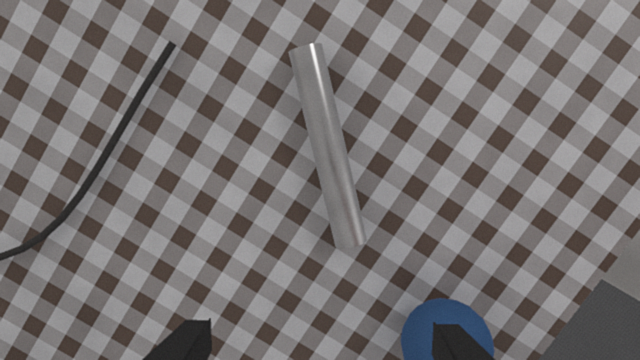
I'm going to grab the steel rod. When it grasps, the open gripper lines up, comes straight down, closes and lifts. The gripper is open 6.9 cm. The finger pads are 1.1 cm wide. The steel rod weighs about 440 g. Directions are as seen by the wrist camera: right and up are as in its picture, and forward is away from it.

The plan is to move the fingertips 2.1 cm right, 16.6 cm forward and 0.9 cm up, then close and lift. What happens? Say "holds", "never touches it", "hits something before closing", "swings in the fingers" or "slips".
swings in the fingers
